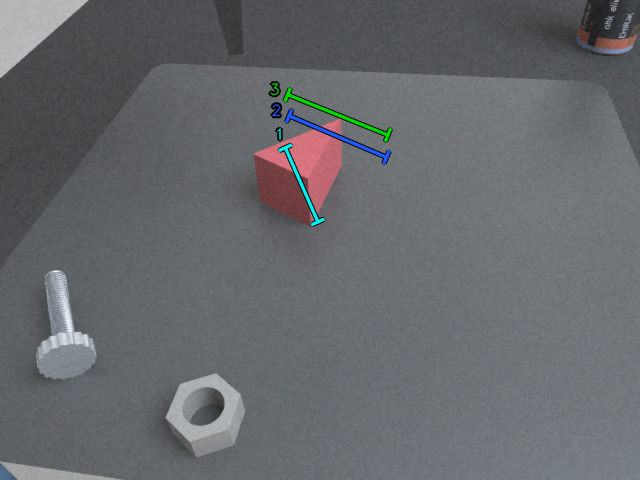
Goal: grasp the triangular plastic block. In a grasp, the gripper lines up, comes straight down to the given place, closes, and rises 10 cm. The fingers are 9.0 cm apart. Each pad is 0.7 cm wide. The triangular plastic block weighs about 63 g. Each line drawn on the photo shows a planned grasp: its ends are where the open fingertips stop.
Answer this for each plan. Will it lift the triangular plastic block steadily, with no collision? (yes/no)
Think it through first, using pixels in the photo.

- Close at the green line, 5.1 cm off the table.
Open fingertips: (287, 94) and (387, 135)
Way in: clear.
Between the pads: nothing. They close 0.8 cm short of it.
Answer: no
